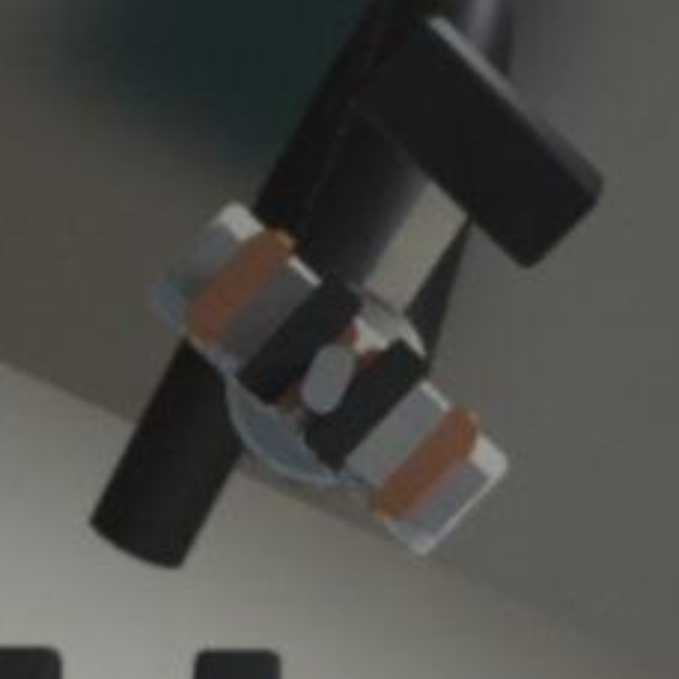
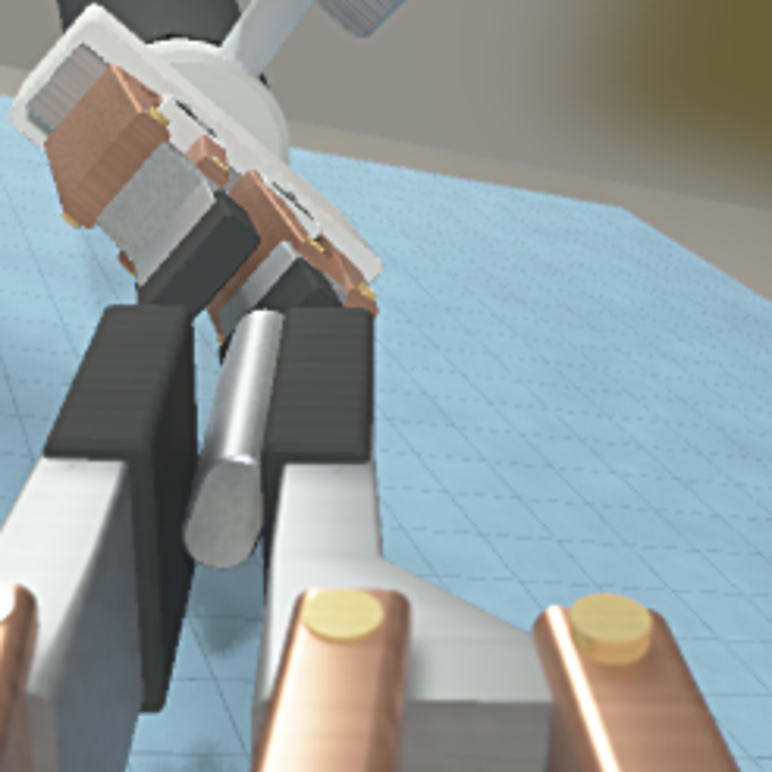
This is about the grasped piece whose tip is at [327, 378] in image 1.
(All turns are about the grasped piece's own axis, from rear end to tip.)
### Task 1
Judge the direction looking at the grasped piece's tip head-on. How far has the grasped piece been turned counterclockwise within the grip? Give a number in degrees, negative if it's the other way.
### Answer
20
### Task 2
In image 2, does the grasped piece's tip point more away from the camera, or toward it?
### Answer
Away
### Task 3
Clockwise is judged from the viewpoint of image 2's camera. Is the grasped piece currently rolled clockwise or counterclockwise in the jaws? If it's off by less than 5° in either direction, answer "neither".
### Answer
Clockwise
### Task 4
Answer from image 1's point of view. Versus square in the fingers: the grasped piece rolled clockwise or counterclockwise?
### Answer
Counterclockwise
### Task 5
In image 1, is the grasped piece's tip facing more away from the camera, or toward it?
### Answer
Toward
